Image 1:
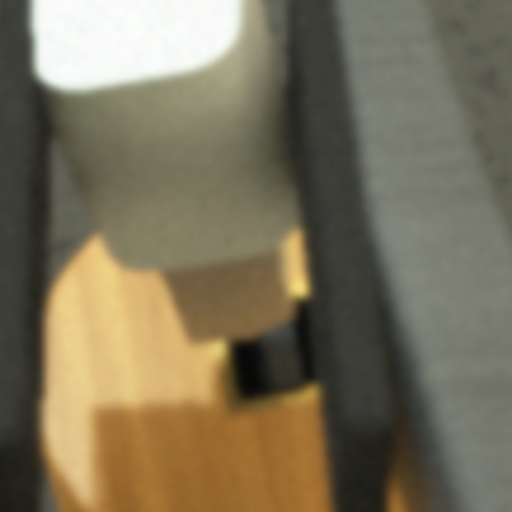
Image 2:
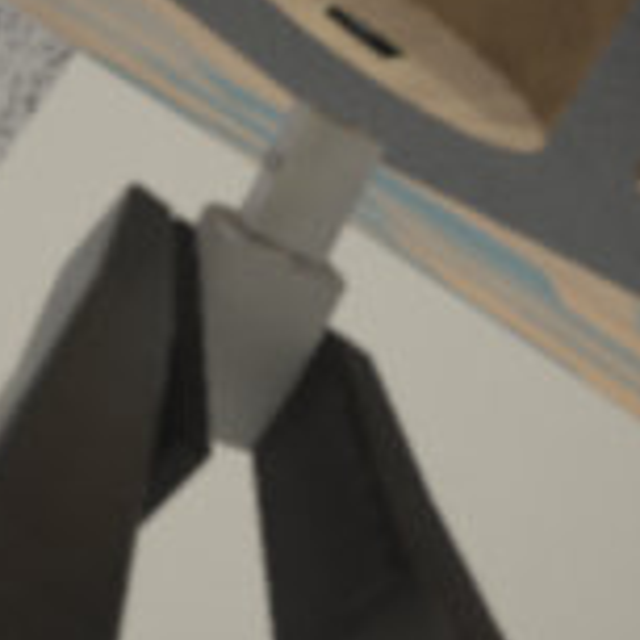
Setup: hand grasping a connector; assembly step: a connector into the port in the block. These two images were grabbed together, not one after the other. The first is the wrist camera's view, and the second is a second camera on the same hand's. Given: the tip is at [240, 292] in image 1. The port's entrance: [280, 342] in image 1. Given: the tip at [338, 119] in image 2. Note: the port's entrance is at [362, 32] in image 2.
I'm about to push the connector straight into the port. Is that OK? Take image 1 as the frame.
Not yet. Swing the connector's back end 9.8° right and 5.8° closer to the camera, pivoting on its tip. Twist it 7.2° counterclockwise, as seen from its back end. Shift the connector 2.6 mm right. Then guide it straight in.
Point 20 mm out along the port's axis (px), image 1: [275, 189]
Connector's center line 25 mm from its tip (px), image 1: [153, 51]
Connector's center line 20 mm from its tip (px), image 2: [236, 316]
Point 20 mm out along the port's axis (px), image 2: [233, 219]
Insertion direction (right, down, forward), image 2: [0.57, -0.82, -0.06]
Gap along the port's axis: 7.5 mm
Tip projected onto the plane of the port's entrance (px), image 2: [385, 50]
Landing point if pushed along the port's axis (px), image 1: [244, 345]

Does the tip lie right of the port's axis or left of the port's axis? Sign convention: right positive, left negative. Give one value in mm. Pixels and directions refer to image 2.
2.5

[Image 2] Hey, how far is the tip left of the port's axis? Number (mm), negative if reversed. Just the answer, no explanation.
-2.5
